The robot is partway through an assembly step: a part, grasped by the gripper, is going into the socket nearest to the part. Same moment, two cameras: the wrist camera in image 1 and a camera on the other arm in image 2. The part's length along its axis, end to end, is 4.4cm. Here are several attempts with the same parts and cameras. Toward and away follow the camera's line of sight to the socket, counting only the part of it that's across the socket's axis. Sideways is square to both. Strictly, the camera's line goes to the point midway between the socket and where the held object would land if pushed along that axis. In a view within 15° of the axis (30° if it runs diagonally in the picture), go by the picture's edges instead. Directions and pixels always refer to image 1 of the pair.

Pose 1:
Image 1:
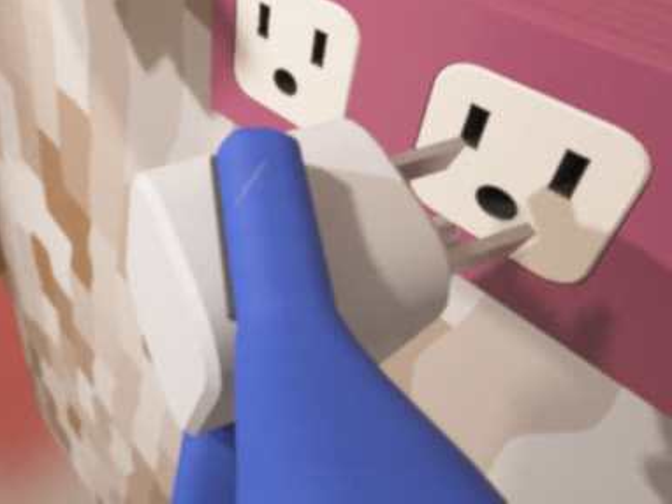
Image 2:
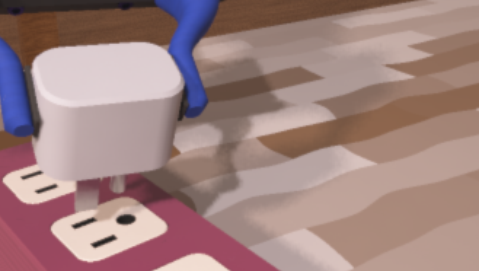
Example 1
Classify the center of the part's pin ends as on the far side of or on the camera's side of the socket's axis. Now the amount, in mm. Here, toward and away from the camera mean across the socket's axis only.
camera's side, 2 mm

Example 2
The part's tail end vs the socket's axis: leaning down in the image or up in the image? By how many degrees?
up, 19°
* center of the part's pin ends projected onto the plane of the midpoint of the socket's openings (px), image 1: (516, 167)

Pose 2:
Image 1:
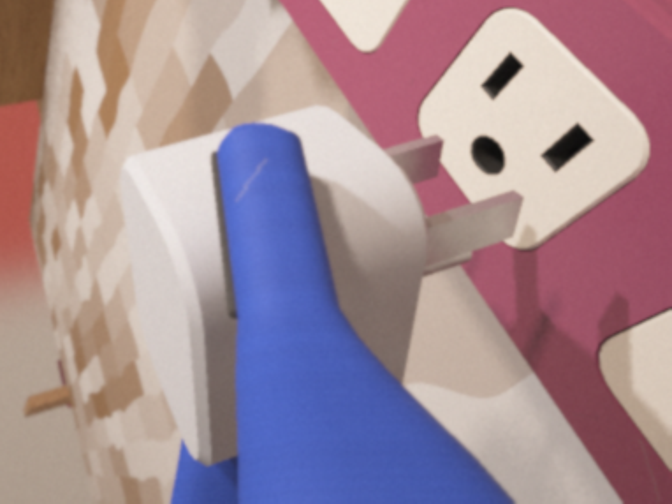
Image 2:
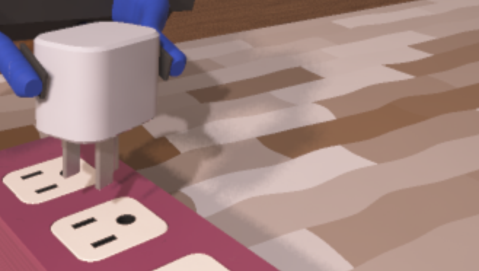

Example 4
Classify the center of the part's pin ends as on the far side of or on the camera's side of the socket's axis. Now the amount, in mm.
camera's side, 1 mm

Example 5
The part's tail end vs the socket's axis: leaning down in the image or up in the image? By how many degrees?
down, 2°
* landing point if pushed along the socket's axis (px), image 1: (542, 191)

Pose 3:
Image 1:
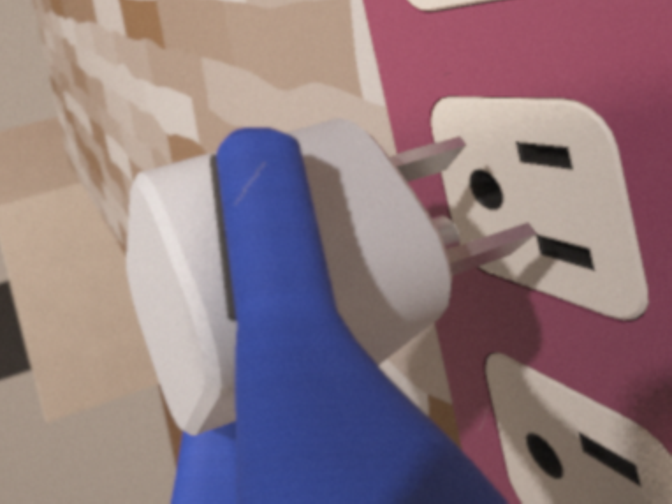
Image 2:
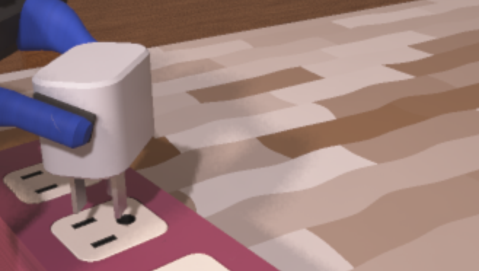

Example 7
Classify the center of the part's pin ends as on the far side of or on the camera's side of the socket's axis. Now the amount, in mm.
0 mm

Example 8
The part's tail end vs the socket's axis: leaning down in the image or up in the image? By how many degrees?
0°
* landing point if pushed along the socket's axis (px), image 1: (518, 195)

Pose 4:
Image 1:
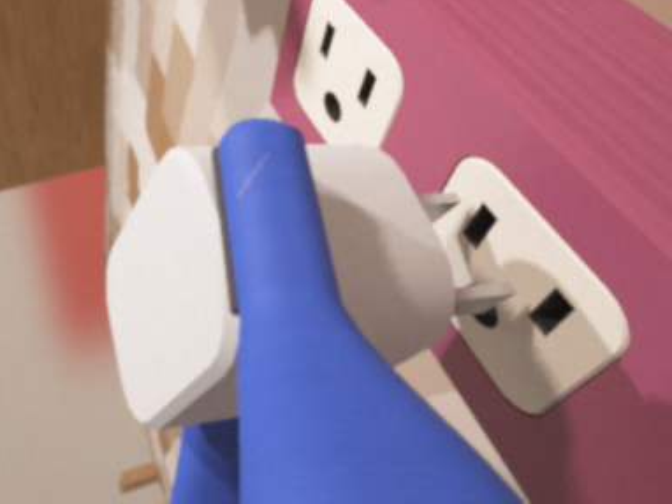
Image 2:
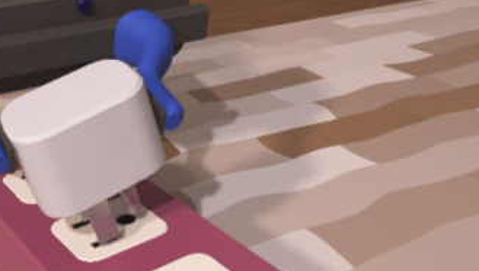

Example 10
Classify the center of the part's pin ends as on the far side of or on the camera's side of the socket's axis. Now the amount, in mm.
far side, 2 mm

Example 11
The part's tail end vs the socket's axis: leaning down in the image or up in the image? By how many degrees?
up, 8°
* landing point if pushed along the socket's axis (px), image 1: (473, 259)

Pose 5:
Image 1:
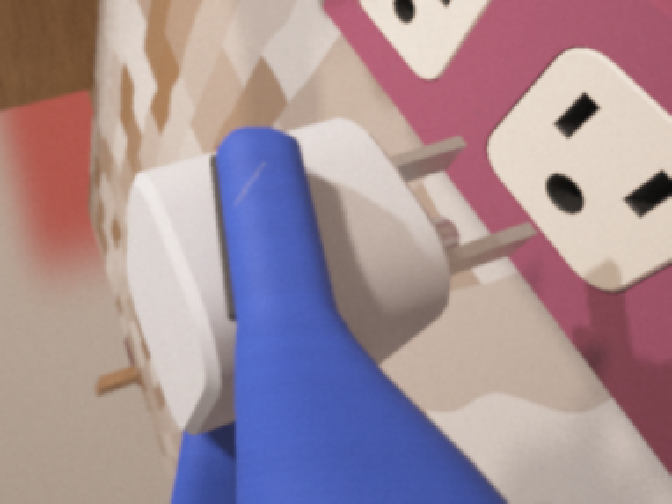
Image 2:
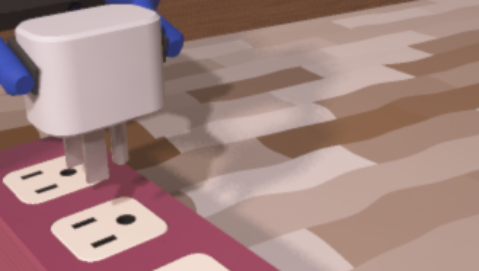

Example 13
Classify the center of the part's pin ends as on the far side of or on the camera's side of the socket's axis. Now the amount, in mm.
0 mm

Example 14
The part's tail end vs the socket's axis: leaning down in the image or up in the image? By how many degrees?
0°
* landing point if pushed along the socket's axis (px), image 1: (588, 173)

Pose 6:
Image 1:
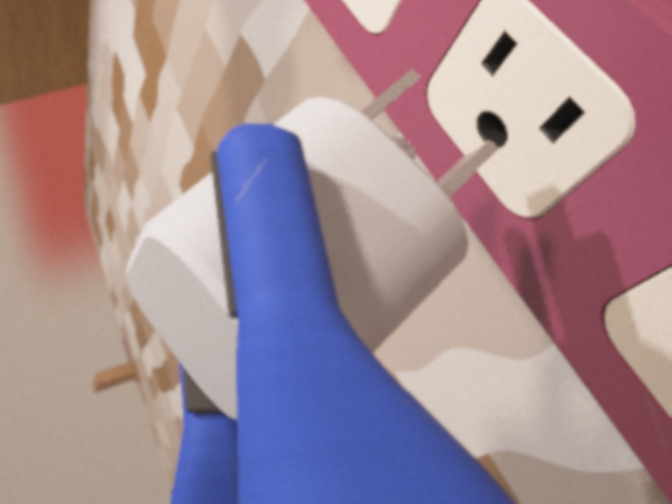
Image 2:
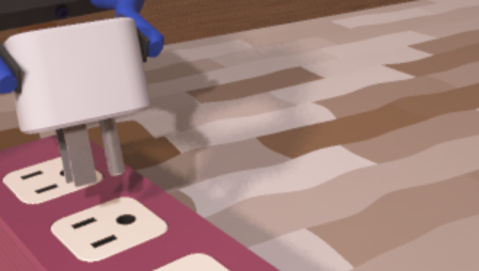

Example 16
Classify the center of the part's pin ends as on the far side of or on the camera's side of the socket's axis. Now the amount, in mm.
camera's side, 2 mm

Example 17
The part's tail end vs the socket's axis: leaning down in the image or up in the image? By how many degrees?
down, 20°
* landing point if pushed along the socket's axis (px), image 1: (518, 103)
